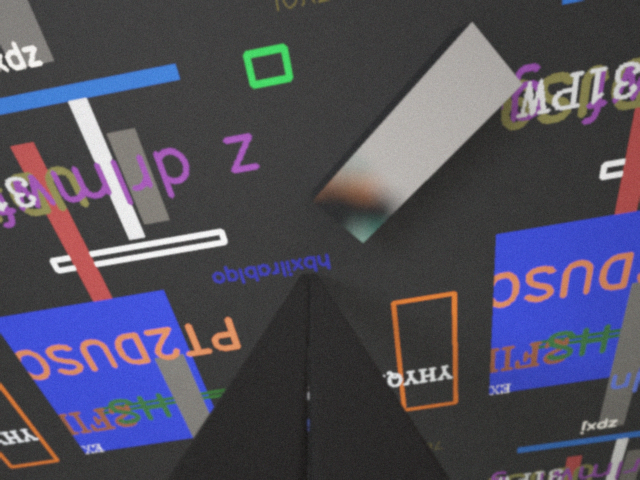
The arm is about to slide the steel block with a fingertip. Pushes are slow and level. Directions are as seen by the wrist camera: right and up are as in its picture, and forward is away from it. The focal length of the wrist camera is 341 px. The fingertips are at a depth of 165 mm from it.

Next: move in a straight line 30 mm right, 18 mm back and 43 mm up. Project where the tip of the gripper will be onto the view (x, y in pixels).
(377, 181)

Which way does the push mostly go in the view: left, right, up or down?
up

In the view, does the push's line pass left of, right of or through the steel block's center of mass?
Through it

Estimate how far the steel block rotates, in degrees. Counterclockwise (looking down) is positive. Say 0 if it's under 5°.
0

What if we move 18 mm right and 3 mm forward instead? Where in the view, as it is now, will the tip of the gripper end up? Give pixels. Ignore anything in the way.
(345, 276)

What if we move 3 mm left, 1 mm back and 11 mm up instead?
(303, 253)

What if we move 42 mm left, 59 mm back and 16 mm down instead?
(169, 347)

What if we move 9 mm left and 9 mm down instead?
(290, 295)
